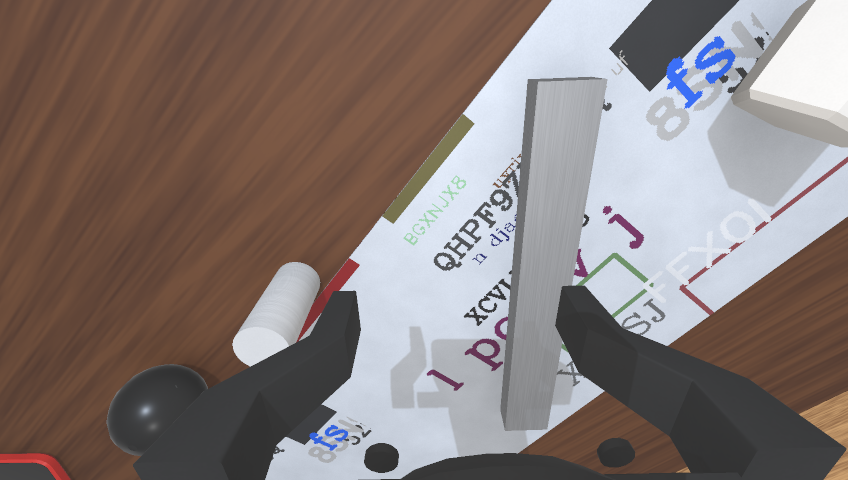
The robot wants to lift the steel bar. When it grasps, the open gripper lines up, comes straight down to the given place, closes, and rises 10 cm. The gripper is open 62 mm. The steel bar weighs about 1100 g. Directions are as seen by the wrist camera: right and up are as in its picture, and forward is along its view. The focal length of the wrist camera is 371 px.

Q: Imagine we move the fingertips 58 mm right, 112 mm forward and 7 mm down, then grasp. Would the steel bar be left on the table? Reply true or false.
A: false

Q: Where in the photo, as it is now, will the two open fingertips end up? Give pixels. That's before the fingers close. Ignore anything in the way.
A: (485, 287) and (587, 284)

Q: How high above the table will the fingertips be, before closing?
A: 12 mm
